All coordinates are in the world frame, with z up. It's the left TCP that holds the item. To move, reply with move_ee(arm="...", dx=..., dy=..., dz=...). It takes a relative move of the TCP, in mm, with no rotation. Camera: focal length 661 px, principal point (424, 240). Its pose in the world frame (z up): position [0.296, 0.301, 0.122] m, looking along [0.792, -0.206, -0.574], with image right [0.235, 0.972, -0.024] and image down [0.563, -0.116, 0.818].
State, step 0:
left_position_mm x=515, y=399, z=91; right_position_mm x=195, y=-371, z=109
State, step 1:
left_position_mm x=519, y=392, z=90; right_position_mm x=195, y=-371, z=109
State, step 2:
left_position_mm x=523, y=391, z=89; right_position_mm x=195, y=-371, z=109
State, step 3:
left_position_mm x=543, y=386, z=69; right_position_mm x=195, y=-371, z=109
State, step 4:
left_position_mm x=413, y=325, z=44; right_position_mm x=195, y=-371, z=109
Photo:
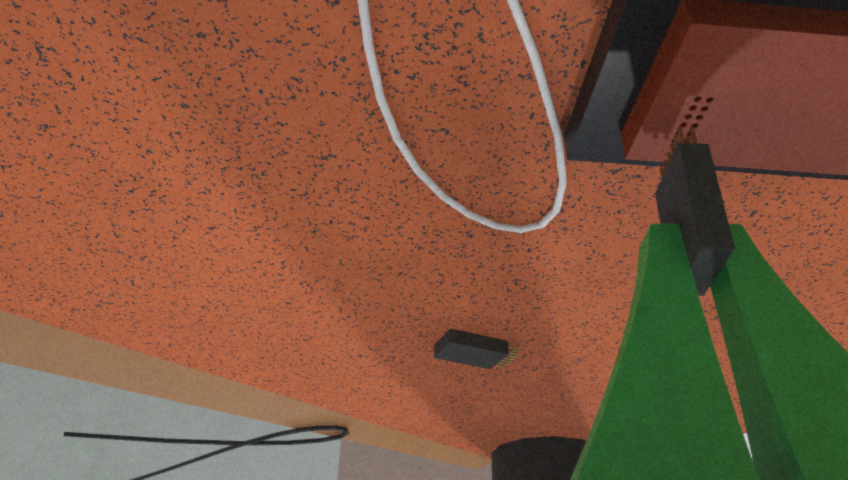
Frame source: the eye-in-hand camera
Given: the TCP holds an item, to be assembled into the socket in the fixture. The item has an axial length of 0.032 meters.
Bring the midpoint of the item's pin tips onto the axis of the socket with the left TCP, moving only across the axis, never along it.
move_ee(arm="left", dx=-1, dy=4, dz=0)

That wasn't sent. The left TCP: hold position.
move_ee(arm="left", dx=0, dy=0, dz=0)
